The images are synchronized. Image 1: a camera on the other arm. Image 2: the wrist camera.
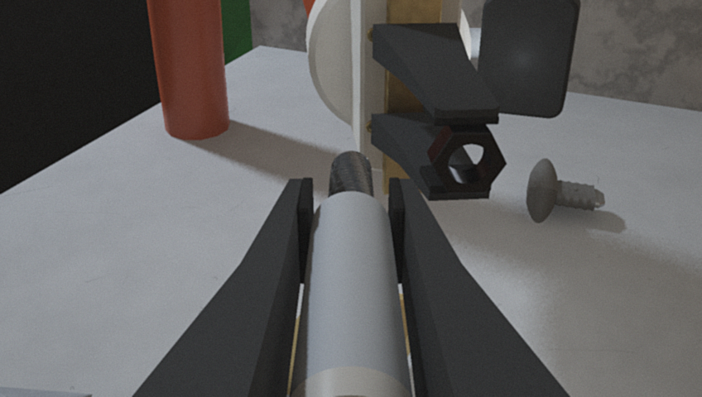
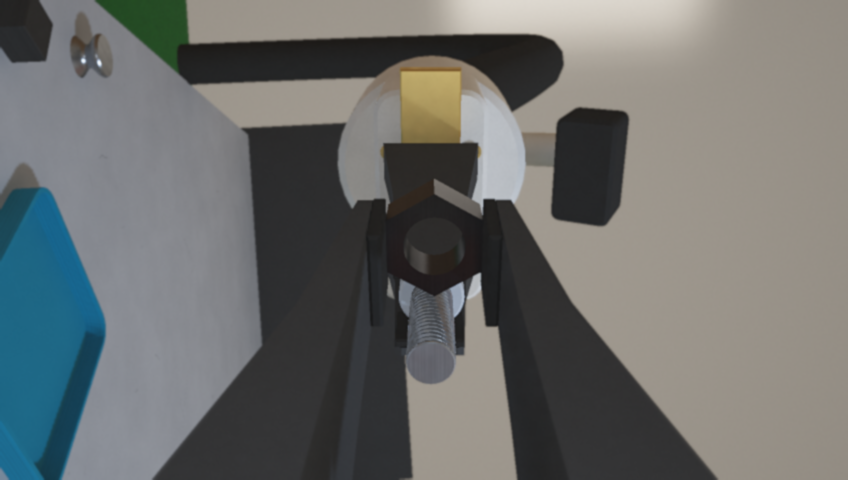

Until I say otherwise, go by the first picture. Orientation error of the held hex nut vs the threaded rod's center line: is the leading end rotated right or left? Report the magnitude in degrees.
right, 1°

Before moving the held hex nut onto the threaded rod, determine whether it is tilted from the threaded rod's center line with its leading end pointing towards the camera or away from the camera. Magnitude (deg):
away, 1°

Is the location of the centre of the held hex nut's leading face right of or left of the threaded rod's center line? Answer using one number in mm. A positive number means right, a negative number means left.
28

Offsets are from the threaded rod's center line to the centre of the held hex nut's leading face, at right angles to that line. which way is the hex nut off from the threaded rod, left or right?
right
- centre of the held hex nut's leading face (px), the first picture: (469, 164)
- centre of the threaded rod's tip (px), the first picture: (351, 168)
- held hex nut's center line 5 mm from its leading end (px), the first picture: (465, 156)
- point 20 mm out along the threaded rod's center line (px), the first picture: (351, 140)
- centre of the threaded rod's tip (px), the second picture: (430, 364)
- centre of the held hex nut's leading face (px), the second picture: (434, 228)
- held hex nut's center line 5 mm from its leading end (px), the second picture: (434, 238)
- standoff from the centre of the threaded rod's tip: 1 mm
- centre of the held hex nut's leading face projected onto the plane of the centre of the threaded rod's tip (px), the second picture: (434, 225)
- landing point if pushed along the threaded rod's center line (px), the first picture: (470, 166)

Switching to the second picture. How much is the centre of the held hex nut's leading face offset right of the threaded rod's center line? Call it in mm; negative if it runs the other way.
0
